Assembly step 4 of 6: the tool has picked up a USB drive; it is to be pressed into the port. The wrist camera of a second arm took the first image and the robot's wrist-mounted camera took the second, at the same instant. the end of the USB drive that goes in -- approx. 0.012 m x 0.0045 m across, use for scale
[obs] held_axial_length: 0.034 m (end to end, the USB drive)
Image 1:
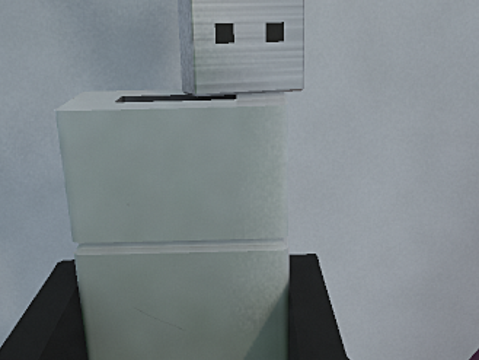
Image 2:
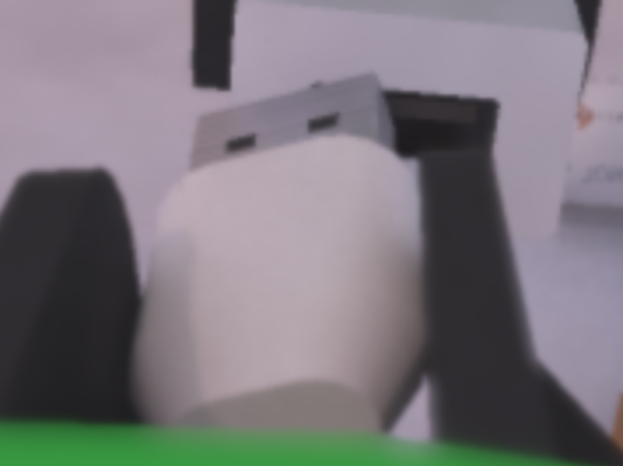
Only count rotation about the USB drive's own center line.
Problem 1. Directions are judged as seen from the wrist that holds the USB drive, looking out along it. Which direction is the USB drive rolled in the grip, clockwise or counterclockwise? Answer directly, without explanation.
counterclockwise

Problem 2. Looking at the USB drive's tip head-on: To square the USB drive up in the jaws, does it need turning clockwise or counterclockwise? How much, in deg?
counterclockwise, 12.4°

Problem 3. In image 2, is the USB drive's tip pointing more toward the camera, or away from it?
away

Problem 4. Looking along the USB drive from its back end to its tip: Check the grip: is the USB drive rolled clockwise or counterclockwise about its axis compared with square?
counterclockwise

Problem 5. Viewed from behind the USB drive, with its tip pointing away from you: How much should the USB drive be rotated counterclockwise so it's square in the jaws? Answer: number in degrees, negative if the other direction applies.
-12.4
